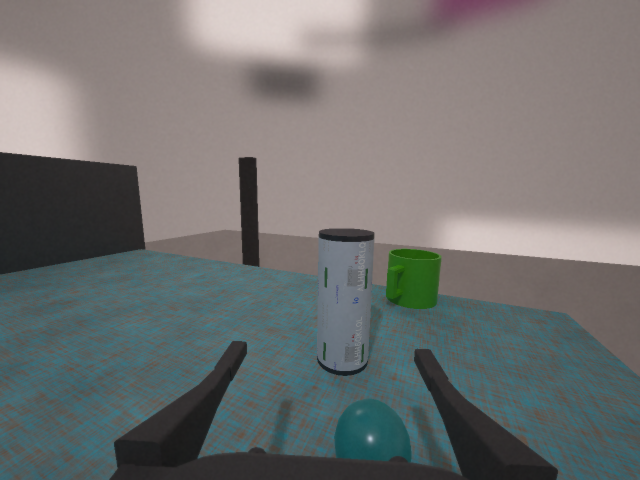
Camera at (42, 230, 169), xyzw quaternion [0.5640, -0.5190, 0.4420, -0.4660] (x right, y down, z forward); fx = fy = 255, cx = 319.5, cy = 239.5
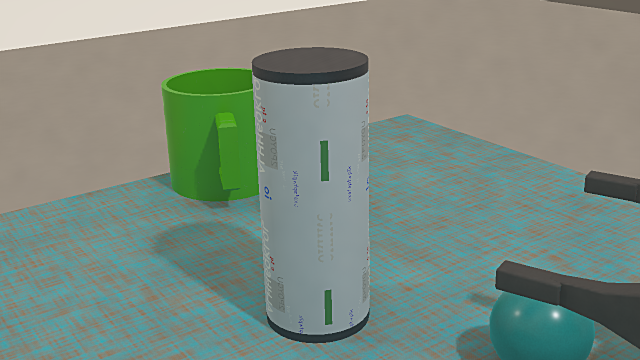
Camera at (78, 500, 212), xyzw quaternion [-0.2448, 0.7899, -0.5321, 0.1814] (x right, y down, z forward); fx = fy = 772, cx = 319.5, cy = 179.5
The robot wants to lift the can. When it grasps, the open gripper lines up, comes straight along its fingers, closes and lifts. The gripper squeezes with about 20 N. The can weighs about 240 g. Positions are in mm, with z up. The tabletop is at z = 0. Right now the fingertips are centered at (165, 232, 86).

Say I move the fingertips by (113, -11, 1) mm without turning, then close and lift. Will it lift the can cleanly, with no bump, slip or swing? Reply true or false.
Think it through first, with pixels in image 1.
Open fingertips: (299, 279) and (391, 282)
Their height above the table: 87 mm
Way in: clear.
The fingers overlap it by 20 mm from their tips.
Width at the pads: 50 mm
Once gripped, the pads press on it about 15° from head-on.
Weight: about 240 g
Center of mass: (344, 297)
The pads can hold that.
Answer: true
